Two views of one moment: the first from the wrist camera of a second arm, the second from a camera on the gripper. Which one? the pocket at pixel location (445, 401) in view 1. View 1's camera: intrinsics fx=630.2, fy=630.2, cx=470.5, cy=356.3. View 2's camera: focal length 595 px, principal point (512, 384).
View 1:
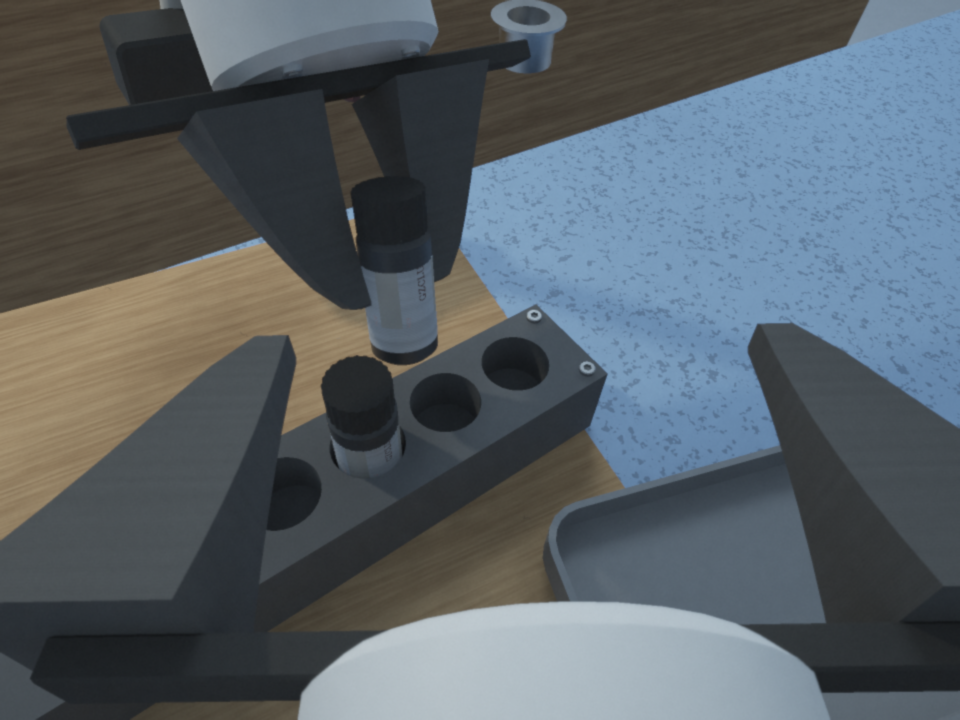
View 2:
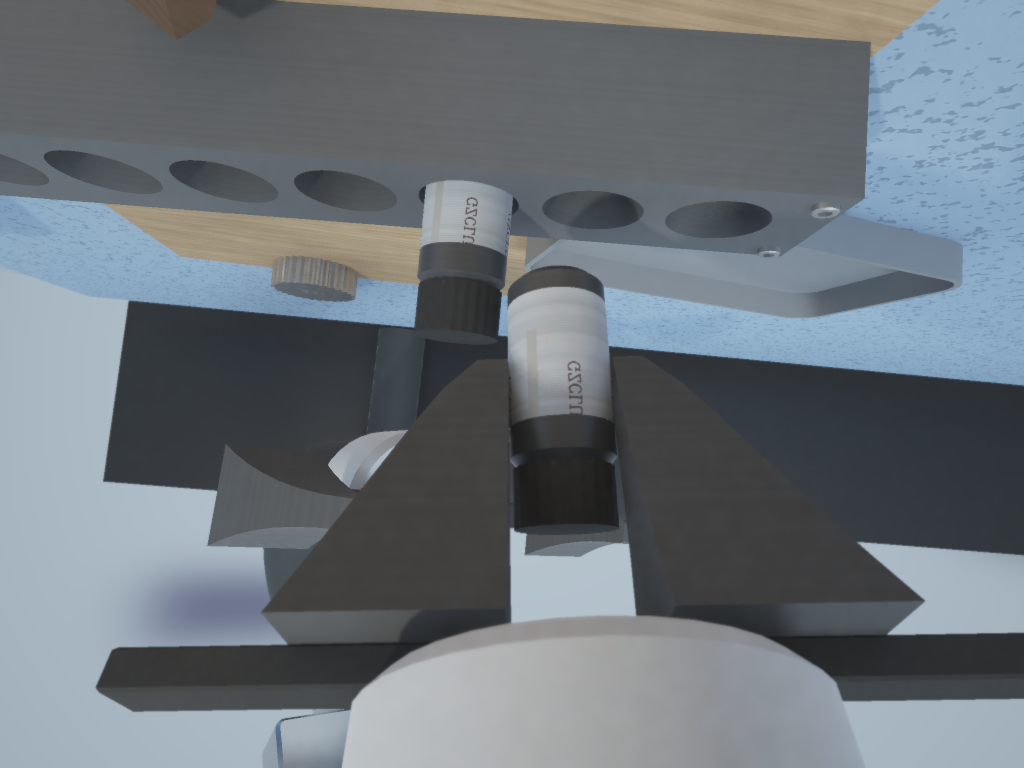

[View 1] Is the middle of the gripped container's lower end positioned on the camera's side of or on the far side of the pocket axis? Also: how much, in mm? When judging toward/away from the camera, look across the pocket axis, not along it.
Far side, 5.7 mm

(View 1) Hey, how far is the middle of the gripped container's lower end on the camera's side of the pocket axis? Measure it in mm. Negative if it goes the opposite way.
-5.7

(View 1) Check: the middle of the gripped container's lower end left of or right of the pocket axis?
Left

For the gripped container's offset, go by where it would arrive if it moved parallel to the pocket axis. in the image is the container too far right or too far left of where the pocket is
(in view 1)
too far left

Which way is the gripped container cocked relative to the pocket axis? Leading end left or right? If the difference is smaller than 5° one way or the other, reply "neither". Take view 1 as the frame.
neither

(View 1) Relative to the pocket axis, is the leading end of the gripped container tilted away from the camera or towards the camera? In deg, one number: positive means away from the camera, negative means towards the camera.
-16

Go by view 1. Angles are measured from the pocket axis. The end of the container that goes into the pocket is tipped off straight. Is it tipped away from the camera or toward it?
toward
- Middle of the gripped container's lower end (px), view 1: (405, 349)
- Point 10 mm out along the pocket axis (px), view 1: (445, 384)
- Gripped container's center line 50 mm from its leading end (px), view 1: (389, 202)
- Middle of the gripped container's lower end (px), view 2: (555, 285)
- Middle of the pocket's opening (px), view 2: (592, 211)
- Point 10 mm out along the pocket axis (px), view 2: (589, 250)
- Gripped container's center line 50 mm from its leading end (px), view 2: (565, 509)
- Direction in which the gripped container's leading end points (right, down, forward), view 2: [-0.02, -0.94, 0.34]
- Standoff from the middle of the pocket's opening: 22.3 mm
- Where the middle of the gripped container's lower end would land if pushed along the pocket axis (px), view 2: (562, 190)
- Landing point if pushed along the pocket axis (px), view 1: (408, 389)

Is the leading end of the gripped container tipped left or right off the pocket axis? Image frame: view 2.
Left

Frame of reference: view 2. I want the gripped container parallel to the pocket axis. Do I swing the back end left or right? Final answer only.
Left
